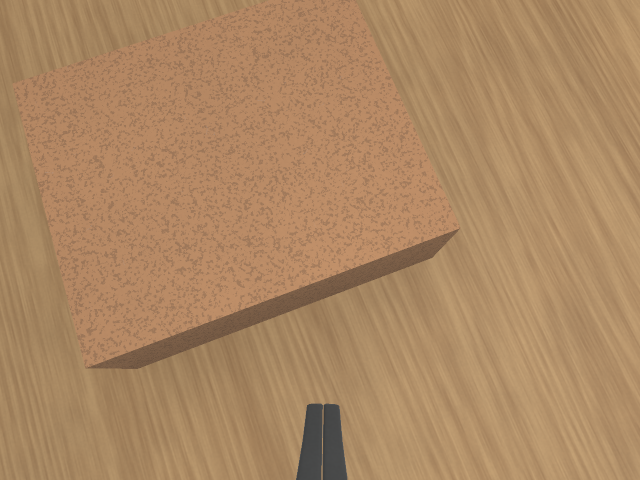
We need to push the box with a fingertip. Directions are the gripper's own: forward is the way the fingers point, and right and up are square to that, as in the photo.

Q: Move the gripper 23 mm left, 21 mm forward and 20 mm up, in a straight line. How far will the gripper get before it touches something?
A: About 29 mm
